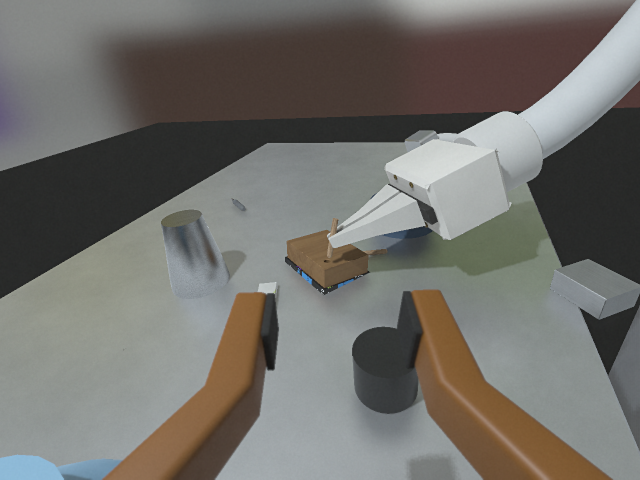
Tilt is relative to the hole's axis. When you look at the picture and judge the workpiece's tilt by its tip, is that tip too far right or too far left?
The tip is too far left.
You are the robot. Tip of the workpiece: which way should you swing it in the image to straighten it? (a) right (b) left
a
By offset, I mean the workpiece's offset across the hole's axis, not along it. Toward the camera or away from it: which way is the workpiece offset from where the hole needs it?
Toward
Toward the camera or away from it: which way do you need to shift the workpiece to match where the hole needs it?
Away
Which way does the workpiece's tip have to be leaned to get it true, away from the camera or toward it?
Away
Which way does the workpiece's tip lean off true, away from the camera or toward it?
Toward
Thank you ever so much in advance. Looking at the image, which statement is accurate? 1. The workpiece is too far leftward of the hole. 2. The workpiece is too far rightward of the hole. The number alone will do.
2
